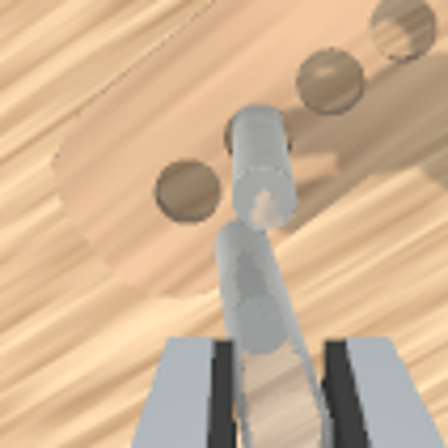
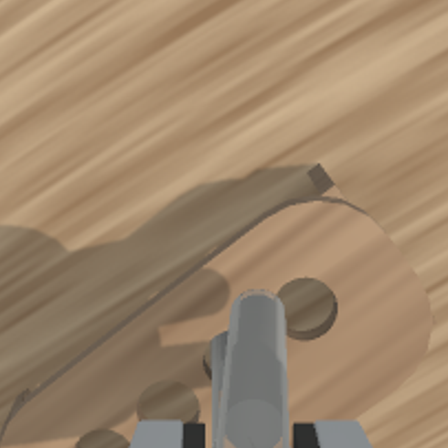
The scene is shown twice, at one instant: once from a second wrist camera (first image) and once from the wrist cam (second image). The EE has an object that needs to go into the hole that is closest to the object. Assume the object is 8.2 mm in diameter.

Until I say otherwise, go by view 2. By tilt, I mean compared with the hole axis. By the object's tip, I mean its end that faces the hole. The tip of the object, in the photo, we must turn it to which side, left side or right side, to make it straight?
left
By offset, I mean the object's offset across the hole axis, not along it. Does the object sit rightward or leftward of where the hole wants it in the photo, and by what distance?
Leftward, 7 mm
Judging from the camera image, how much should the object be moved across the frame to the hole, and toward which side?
7 mm toward the right
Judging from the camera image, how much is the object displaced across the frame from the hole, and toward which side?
7 mm toward the left
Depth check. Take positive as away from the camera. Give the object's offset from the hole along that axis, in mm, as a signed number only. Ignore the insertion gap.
-6
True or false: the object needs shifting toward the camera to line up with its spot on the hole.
False
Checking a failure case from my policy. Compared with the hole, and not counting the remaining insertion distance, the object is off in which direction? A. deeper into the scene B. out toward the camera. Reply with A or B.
B
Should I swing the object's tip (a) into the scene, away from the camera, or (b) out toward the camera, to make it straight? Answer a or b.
a
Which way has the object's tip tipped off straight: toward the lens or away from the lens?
Toward the lens, by 3°.
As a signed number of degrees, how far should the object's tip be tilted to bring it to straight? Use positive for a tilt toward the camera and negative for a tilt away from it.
-3°
